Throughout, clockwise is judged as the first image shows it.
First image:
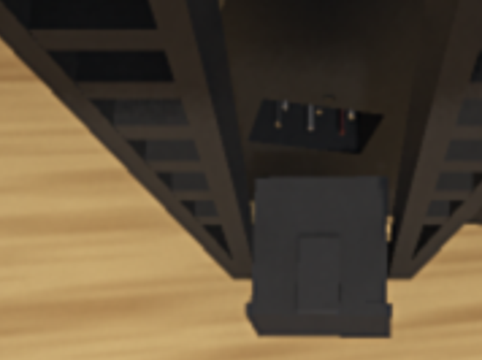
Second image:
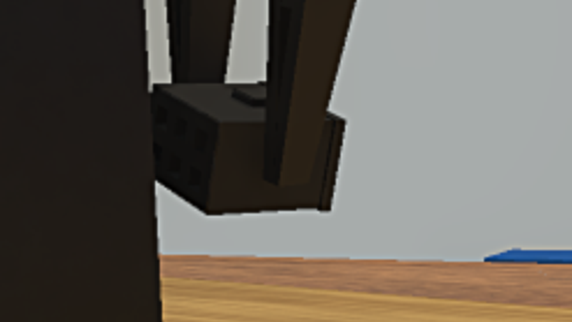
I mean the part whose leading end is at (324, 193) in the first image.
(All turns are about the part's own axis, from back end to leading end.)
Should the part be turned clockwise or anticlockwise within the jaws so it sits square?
clockwise

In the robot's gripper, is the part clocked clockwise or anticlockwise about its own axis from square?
anticlockwise
